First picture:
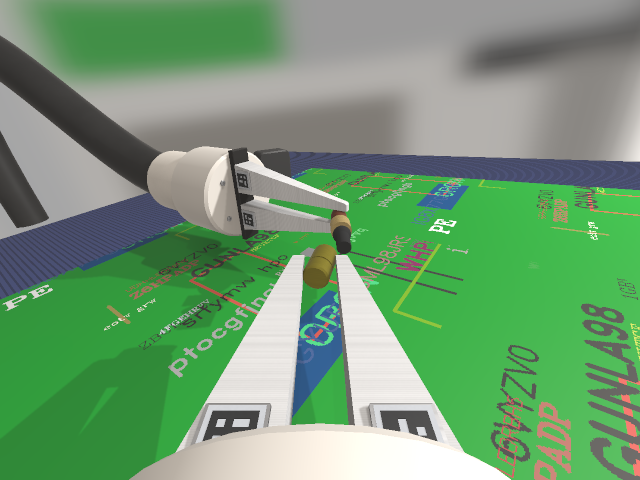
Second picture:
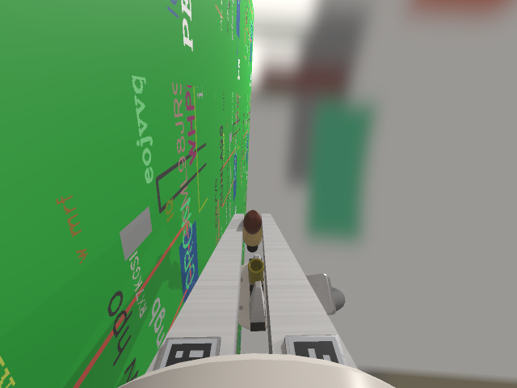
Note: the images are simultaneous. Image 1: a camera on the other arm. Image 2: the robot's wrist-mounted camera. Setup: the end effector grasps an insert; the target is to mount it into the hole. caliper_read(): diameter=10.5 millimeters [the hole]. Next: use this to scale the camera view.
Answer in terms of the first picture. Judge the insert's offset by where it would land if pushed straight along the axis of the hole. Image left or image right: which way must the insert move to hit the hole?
Image left
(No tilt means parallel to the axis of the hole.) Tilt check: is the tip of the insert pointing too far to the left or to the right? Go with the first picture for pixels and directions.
right
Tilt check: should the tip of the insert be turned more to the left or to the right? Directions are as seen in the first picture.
left
